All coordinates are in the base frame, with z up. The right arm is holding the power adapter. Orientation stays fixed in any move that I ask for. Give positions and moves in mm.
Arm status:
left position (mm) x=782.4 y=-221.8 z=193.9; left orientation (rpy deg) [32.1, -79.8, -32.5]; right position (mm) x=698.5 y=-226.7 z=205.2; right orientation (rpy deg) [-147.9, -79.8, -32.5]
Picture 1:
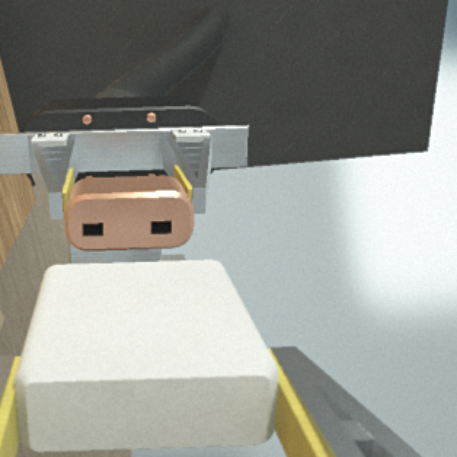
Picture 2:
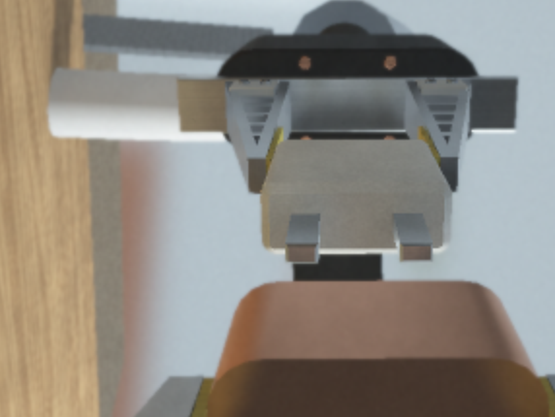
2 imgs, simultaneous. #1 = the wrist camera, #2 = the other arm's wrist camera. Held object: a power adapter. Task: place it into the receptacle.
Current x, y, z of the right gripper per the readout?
x=698.5 y=-226.7 z=205.2

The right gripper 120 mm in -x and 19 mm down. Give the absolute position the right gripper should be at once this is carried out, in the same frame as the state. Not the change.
x=578.5 y=-226.7 z=186.2
